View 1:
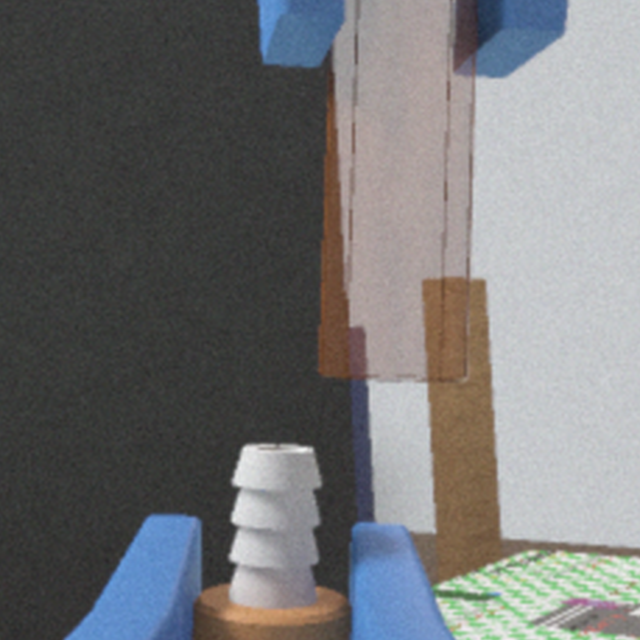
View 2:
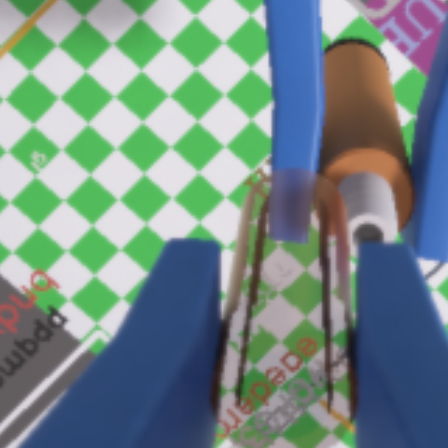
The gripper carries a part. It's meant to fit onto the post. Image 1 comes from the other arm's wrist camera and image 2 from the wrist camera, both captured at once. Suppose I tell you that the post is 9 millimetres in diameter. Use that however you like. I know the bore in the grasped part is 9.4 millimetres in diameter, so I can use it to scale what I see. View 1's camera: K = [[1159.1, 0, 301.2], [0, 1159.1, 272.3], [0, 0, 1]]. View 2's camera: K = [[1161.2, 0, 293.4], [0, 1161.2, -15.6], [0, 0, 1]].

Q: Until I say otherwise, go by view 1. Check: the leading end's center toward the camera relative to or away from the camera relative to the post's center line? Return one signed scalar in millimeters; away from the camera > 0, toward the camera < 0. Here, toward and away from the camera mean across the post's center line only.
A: -4.3
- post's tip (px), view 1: (278, 448)
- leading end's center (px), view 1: (392, 378)
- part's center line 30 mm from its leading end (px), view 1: (402, 75)
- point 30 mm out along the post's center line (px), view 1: (288, 155)
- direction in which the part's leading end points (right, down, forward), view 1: [-0.03, 1.00, -0.05]
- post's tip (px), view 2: (367, 237)
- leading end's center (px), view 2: (293, 218)
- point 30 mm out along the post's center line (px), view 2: (378, 340)
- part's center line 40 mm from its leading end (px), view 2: (285, 369)
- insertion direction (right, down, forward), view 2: [0.02, -0.19, 0.98]
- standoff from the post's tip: 7.7 mm
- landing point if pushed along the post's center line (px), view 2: (295, 197)
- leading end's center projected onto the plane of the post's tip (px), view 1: (390, 457)
